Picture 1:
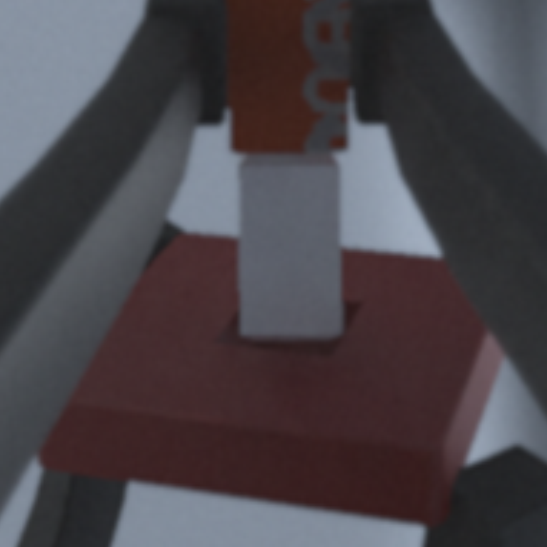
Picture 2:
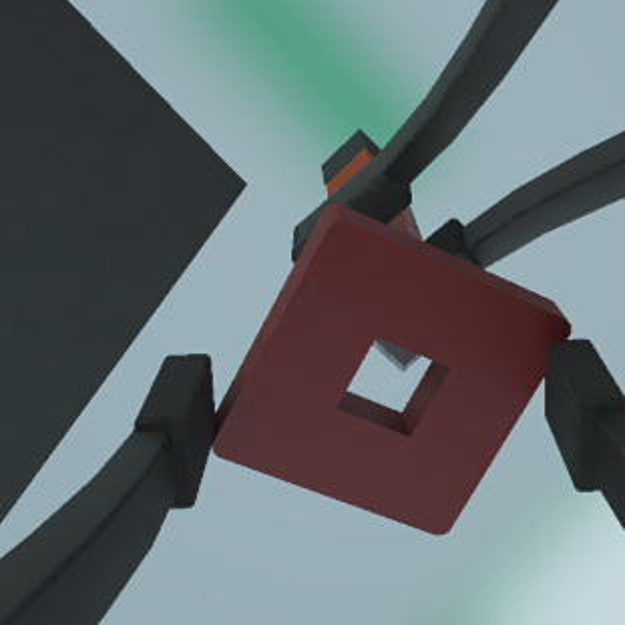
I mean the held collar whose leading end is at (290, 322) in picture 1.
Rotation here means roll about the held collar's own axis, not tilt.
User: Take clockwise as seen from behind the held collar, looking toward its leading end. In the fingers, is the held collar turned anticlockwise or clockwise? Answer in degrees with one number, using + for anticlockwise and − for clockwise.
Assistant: -30

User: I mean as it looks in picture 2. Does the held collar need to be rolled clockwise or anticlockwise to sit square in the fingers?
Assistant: anticlockwise
